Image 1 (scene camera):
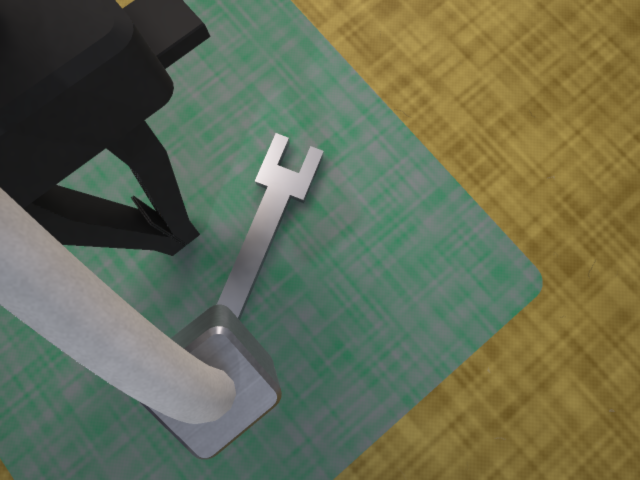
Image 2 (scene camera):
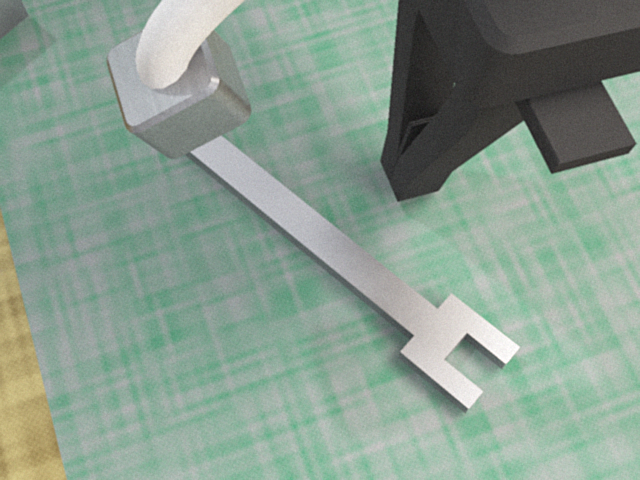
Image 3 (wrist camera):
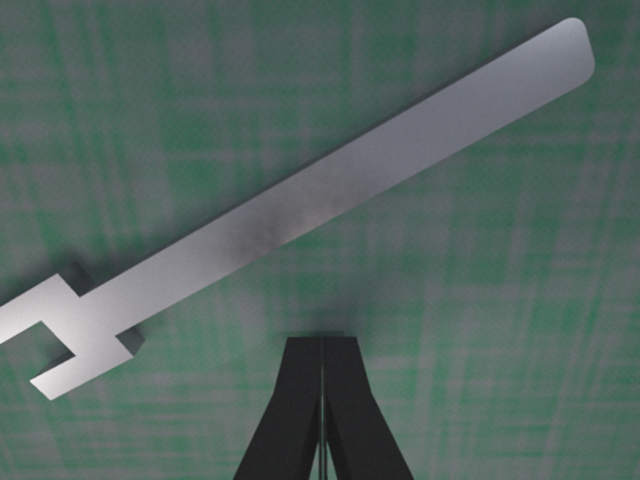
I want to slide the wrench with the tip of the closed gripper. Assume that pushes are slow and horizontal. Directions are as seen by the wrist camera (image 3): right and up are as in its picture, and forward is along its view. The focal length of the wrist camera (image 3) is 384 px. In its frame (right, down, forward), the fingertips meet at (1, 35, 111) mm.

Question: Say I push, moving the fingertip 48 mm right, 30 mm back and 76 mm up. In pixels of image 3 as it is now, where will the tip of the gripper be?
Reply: (549, 43)

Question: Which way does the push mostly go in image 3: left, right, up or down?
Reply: up

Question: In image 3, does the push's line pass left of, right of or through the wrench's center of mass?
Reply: Right of it

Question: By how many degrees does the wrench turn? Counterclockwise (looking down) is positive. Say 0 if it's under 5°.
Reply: 11
